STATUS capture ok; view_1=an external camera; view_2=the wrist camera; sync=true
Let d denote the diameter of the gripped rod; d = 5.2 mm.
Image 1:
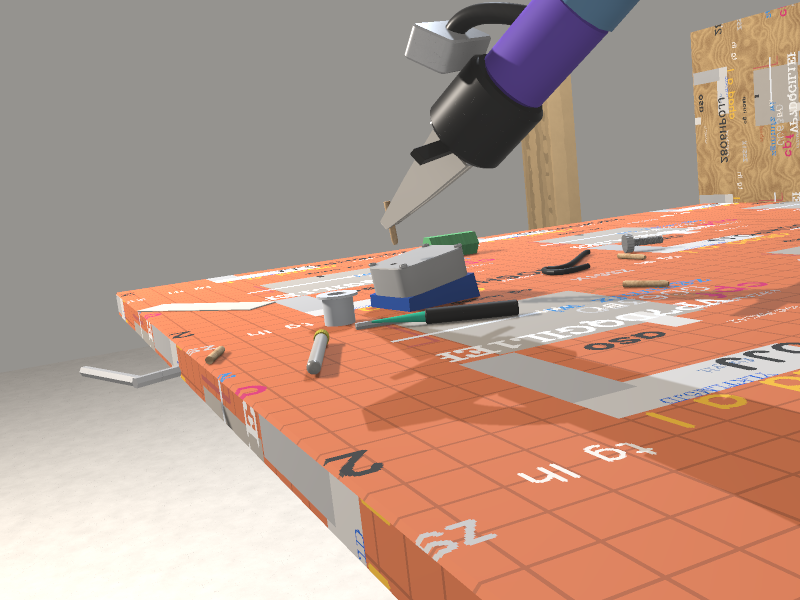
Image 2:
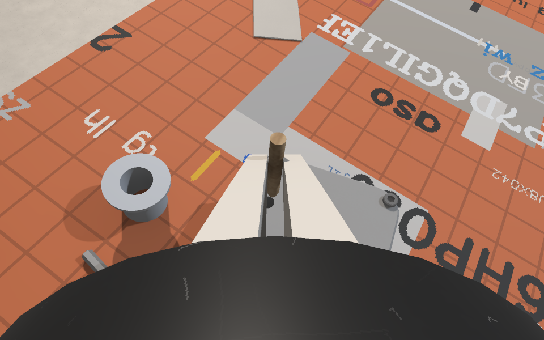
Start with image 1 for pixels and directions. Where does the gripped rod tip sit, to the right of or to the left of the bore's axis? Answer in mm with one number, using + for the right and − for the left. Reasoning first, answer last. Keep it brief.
Leading end at [395, 244], bore at [393, 264]
Gap along the axis ≈ 15.0 mm
Pushed straight in, it lands at [399, 262]
Its miss has a component of 6.4 px to the right
Scale that way ≈ 1.26 px/mm
Offset = 6.4 / 1.26 = 5.1 mm
=> 5.1
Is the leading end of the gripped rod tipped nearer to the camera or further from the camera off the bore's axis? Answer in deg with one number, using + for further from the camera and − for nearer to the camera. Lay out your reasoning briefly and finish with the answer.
If it were straight, the gripped rod would be seen about 81° from end-on
It's seen about 84° from end-on
Its tail end leans 84 - 81 = 3° further from the camera, so its leading end points nearer to the camera
=> -3
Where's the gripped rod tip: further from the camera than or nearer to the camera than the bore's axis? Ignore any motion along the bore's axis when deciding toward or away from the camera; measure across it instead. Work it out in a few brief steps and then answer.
Image 1: leading end at [395, 244], bore at [393, 264]
Image 2: leading end at [272, 193], bore at [267, 202]
Let g be the gap along the axis, d the offset away from image 1's camera, and s the offset to the right in image 1
s ≈ 5.0 mm
In image 1 it looks 14.6 mm out along the axis: 0.98 g + 0.18 d = 14.6
In image 2 it looks 2.0 mm across the axis (right is positive): 0.85 d + 0.52 s = 2.0
Solving: g = 15.0 mm, d = -0.7 mm
=> nearer
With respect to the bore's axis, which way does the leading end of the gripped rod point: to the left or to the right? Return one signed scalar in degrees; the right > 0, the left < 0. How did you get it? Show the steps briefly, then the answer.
Leading end at [395, 244]
30 mm back along its center line: [387, 206]
If it were straight, that would be at [386, 207]
The difference has a component of 1.2 px to the right
At about 1.28 px/mm, that's 1.2 / 1.28 = 0.9 mm
Its tail end leans asin(0.9 / 30) = 2° that way, so its leading end points to the left
=> -2
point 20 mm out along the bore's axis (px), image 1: [387, 239]
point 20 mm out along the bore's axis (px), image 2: [266, 177]
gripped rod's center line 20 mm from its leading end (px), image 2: [275, 164]
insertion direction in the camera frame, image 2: [0.00, 0.56, 0.83]
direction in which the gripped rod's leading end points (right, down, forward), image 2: [-0.06, 0.56, 0.83]
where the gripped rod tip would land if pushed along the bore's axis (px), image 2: [272, 211]
